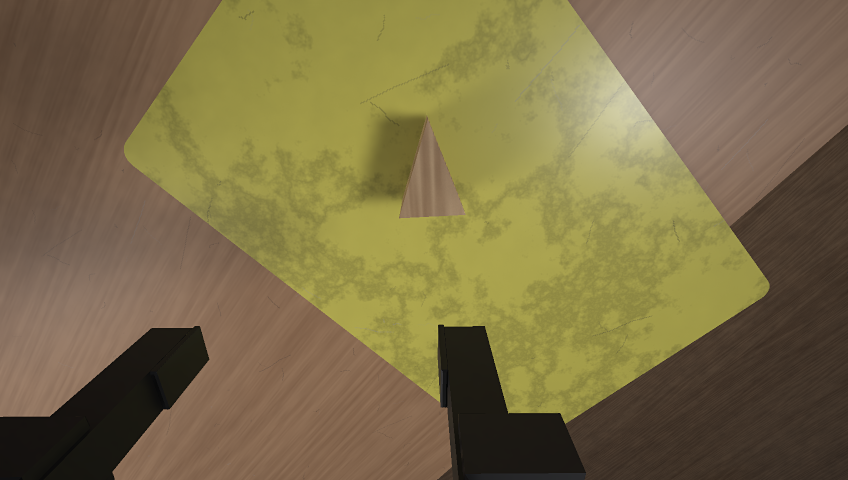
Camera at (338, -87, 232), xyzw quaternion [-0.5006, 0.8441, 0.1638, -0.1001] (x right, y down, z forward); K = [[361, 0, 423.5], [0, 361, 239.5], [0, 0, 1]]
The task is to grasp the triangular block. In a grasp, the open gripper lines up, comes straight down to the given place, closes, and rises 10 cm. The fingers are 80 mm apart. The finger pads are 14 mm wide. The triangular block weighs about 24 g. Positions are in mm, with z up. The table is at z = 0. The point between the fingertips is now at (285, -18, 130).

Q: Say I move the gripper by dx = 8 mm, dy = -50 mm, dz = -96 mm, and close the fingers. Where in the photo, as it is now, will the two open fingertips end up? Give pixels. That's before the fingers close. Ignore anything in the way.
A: (360, 187) and (503, 186)

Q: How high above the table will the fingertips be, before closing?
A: 34 mm

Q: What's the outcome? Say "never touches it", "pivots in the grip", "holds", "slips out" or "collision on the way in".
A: holds

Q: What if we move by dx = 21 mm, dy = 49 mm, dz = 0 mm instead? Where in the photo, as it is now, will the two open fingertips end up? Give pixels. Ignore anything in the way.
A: (56, 355) and (286, 353)

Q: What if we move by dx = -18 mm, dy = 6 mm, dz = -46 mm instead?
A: (274, 312) and (439, 311)

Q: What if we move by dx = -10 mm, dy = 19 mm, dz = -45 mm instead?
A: (241, 312) and (408, 311)

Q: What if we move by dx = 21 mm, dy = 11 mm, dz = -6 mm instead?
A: (150, 300) and (380, 298)

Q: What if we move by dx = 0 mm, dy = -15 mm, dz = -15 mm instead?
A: (258, 300) and (470, 299)

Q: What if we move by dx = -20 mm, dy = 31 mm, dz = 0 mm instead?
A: (179, 412) and (391, 411)
